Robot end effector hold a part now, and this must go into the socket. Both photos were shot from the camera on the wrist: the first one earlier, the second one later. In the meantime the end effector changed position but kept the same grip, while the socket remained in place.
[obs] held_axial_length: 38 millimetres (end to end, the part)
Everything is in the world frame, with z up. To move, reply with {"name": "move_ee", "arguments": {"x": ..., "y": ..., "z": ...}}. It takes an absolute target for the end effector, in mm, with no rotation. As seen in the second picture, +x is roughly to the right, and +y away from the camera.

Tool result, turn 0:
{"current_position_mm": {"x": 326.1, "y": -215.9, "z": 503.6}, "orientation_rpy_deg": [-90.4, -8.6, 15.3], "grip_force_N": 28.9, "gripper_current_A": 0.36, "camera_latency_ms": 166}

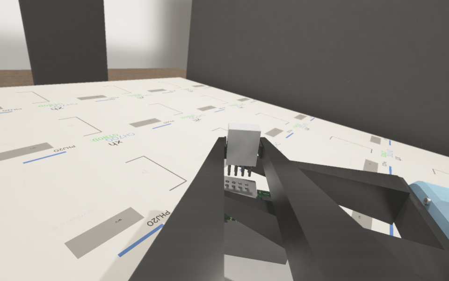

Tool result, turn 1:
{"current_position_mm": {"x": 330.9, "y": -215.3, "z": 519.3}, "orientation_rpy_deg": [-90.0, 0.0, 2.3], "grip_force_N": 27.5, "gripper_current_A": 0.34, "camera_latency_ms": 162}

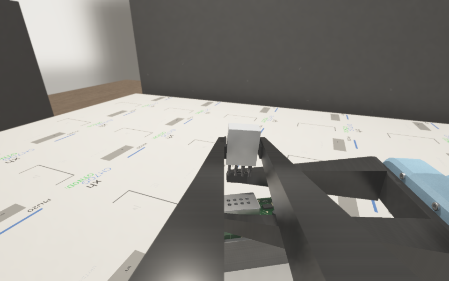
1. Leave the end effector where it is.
{"name": "move_ee", "arguments": {"x": 330.9, "y": -215.3, "z": 519.3}}
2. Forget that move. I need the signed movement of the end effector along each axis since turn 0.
{"x": 4.8, "y": 0.6, "z": 15.7}
